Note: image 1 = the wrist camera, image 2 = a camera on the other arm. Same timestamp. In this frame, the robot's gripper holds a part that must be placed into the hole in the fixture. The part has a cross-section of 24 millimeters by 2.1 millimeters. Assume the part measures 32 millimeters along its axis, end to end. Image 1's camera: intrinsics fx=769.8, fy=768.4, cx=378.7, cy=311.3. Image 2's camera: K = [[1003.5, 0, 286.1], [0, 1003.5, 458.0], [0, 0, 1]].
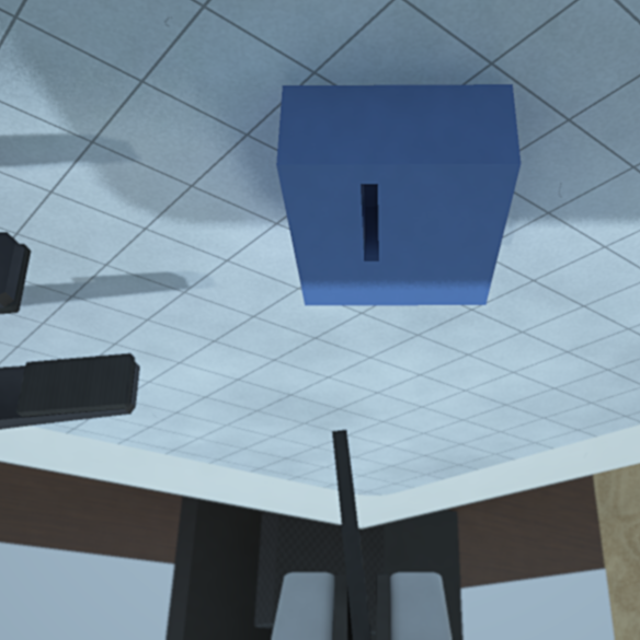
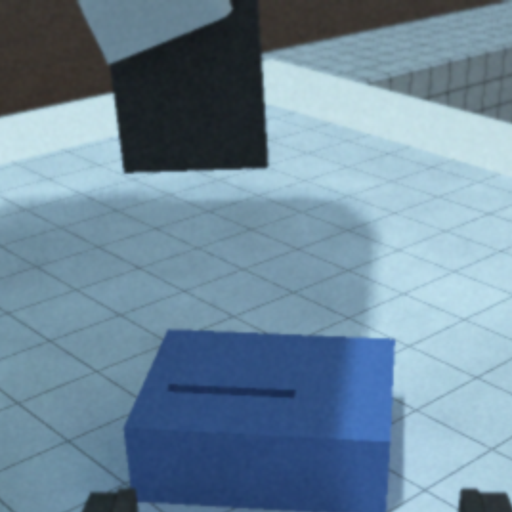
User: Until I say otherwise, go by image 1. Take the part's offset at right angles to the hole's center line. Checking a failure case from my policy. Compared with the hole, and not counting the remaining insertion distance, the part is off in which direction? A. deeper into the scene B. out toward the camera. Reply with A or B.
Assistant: B
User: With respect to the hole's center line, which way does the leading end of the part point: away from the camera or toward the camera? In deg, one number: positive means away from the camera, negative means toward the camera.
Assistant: +4
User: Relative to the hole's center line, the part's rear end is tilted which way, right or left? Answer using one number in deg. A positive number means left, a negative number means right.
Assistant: -7
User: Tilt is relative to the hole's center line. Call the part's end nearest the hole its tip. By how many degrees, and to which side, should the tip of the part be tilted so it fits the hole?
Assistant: 7° to the right
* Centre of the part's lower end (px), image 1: (343, 459)
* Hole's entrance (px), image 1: (370, 225)
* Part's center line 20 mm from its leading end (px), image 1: (359, 599)
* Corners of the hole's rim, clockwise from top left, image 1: (360, 183), (378, 183), (379, 261), (364, 261)
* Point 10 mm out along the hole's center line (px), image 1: (370, 273)
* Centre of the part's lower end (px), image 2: (196, 170)
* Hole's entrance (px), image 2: (230, 390)
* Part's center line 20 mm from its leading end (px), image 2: (183, 38)
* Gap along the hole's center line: 44.1 mm
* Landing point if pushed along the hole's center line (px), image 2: (210, 400)
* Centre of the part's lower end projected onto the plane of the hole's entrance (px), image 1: (349, 214)
